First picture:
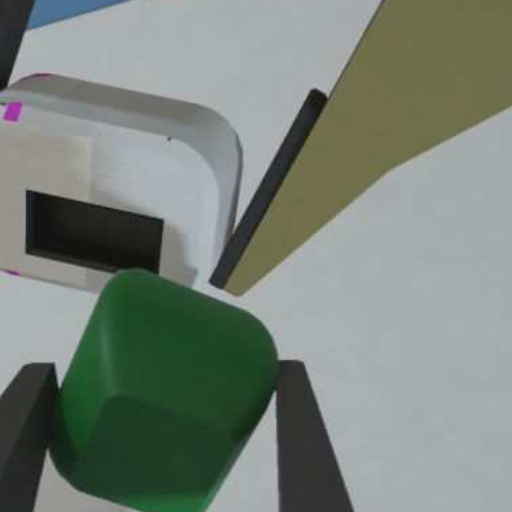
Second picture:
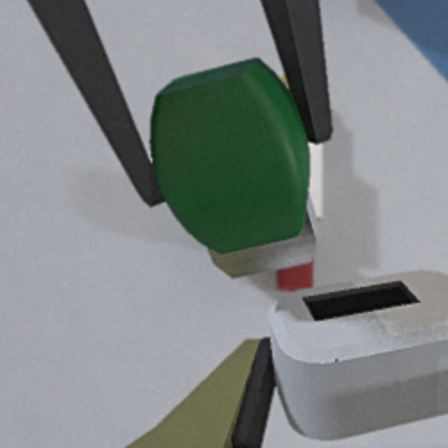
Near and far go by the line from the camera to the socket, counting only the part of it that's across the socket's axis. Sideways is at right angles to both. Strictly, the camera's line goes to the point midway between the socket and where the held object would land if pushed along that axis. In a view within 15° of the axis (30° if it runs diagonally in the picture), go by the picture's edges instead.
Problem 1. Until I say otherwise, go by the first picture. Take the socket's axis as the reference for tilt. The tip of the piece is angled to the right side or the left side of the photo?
It is angled to the left side.
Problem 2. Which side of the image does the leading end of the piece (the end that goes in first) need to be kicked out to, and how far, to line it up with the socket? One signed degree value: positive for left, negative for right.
-11°
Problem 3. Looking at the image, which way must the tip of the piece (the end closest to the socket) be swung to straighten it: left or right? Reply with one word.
right
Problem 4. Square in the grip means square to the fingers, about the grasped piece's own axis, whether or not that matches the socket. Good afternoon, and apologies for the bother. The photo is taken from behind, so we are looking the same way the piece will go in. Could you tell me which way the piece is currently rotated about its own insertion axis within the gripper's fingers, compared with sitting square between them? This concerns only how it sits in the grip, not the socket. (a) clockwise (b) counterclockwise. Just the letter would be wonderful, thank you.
a
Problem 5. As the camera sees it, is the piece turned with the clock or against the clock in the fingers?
with
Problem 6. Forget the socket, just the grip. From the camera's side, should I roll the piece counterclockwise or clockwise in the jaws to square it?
counterclockwise
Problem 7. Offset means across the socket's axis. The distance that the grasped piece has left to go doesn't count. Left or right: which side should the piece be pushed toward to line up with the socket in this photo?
left
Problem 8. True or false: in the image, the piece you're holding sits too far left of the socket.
False
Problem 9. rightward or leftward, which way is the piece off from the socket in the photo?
rightward
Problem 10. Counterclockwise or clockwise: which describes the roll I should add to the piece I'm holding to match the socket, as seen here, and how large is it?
Counterclockwise, 17°.
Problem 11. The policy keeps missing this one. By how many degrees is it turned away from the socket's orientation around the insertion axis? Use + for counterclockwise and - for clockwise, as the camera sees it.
-17°
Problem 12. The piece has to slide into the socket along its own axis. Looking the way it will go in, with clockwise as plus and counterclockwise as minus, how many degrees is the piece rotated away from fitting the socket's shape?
+17°
